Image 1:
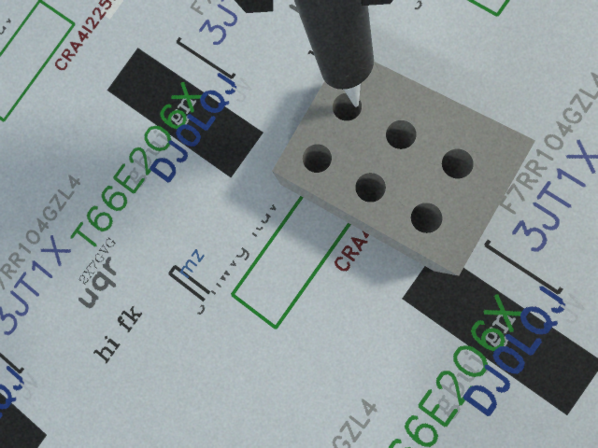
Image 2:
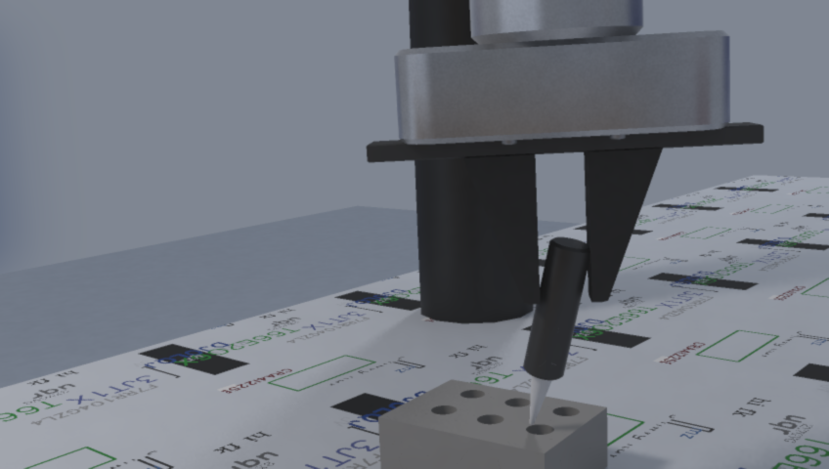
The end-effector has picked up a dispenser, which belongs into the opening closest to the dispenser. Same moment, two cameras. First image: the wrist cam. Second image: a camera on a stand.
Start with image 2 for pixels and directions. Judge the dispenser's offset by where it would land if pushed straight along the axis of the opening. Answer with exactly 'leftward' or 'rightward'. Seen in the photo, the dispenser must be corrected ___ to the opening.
rightward
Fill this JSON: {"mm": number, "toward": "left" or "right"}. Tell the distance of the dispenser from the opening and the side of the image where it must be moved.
{"mm": 2.9, "toward": "right"}
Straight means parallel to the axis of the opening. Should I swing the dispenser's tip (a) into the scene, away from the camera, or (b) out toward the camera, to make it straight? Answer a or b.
b
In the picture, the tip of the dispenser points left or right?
left
